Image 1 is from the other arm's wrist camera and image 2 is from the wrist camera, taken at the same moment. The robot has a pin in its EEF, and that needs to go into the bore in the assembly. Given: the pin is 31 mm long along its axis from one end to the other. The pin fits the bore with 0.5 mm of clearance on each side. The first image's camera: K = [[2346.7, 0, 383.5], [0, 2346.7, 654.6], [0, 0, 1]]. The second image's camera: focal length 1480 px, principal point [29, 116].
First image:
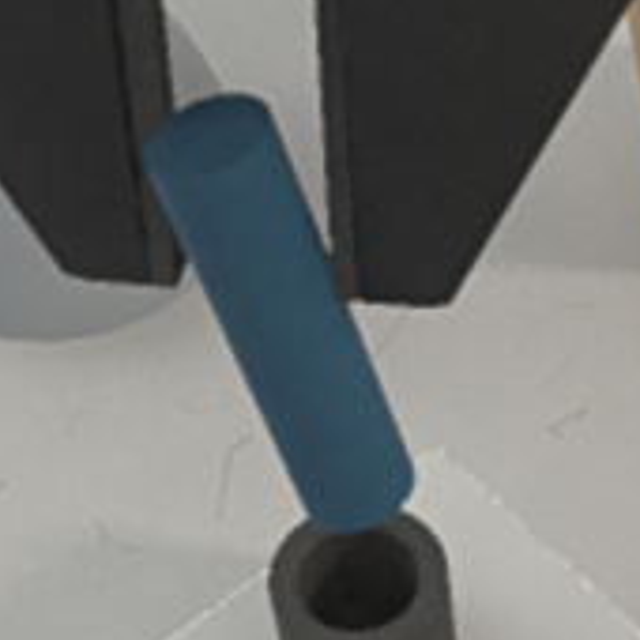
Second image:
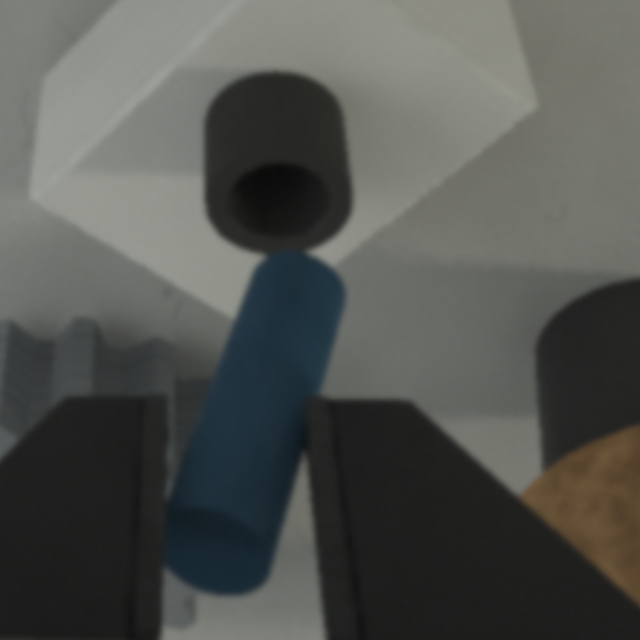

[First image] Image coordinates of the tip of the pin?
[359, 489]
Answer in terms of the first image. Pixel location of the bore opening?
[358, 576]
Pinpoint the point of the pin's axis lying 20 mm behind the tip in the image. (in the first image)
[265, 270]
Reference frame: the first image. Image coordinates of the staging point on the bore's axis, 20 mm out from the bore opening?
[331, 412]
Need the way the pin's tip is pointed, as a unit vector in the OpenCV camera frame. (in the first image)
[0.29, 0.65, 0.70]
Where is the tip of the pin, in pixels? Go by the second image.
[297, 290]
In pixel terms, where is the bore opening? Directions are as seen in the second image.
[278, 203]
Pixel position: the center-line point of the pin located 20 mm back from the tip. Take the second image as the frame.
[246, 447]
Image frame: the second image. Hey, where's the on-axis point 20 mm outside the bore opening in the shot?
[289, 369]
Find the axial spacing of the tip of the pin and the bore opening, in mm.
11.2
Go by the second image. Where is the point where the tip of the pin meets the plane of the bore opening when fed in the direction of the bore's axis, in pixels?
[290, 202]
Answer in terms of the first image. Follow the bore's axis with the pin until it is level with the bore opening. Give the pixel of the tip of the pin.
[373, 577]
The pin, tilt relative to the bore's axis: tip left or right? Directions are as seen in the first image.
Right
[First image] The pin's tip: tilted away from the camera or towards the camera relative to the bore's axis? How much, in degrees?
13 deg towards
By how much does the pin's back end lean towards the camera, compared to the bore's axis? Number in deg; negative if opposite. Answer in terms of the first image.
-13
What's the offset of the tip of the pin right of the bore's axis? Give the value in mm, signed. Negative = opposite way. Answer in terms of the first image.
1.1
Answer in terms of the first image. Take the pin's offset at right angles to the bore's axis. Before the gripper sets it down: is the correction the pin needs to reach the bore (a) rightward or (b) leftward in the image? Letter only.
b
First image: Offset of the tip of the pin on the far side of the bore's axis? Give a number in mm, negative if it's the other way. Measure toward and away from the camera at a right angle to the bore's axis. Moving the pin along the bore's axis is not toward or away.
-0.2
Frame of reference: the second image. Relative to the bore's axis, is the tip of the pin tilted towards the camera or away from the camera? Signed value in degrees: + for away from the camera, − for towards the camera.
10
